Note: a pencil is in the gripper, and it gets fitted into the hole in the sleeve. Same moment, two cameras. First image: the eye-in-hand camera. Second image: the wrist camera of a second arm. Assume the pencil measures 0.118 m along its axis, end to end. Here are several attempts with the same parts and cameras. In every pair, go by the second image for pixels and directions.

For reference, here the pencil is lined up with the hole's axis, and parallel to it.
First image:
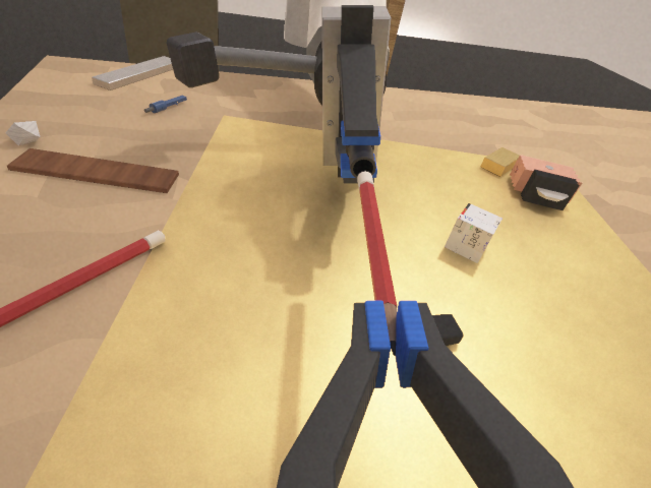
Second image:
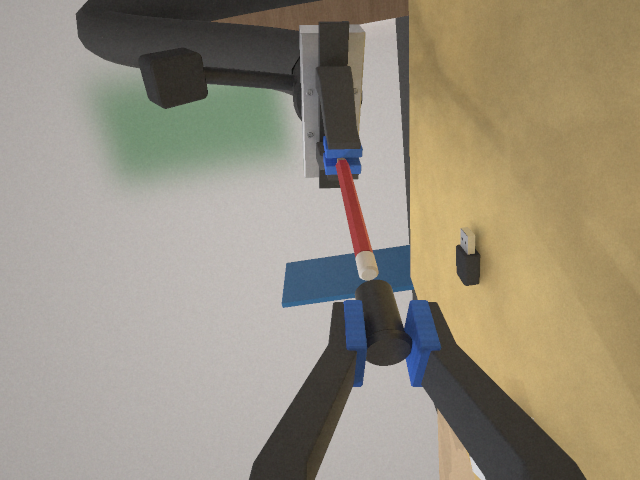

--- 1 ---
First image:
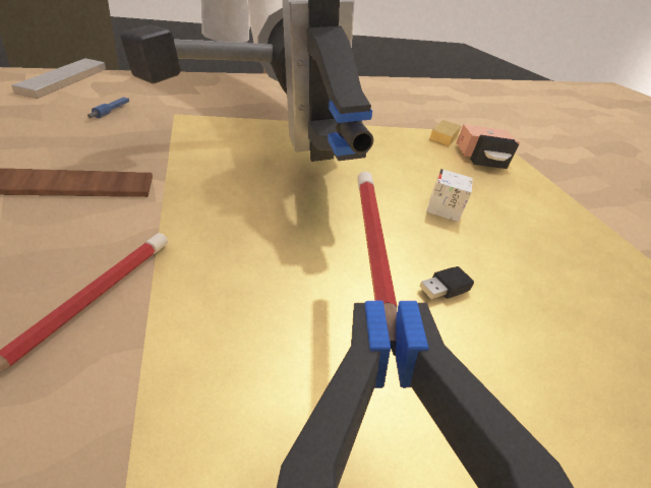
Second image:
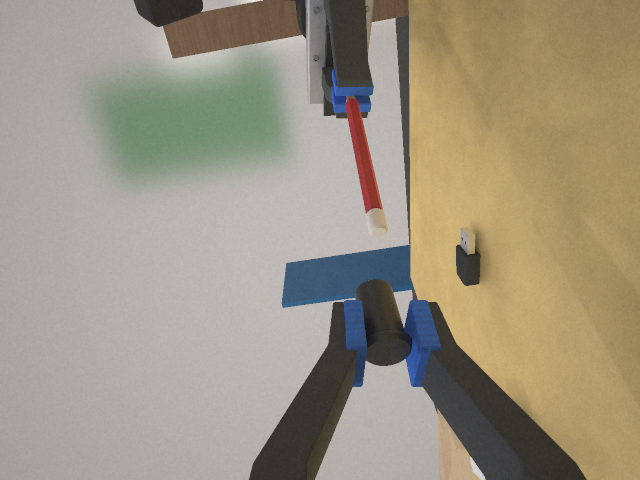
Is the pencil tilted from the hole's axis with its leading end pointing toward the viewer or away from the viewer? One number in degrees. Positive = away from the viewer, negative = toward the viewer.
14
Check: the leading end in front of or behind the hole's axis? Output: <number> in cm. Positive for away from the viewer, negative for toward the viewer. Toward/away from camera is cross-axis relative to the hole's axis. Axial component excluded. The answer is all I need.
-0.6
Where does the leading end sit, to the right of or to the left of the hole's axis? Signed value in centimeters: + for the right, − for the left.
0.9
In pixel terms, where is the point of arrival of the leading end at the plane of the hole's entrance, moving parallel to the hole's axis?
(392, 277)
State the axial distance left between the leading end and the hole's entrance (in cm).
2.9 cm

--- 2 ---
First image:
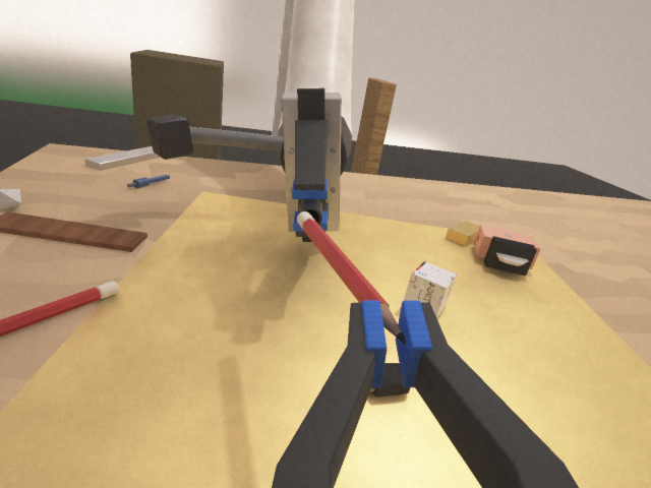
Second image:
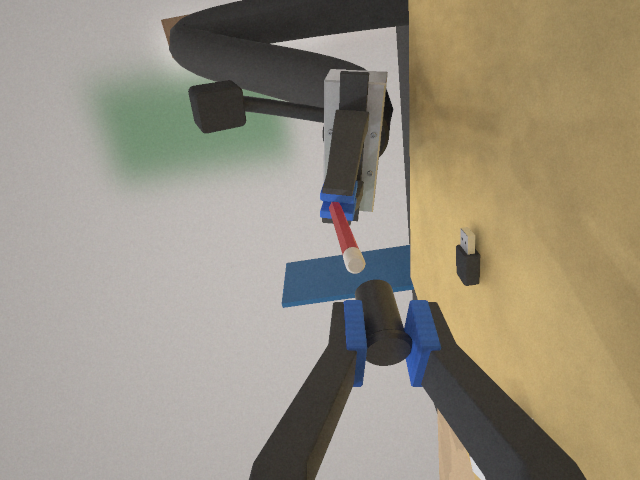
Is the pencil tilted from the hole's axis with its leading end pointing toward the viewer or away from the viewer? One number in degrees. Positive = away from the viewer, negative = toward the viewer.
-19
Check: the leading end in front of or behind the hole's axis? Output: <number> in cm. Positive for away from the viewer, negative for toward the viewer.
-0.5
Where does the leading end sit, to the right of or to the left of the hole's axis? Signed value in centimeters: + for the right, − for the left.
-0.5
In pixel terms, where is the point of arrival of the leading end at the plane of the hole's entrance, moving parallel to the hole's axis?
(360, 286)
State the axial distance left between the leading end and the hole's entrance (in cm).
1.3 cm
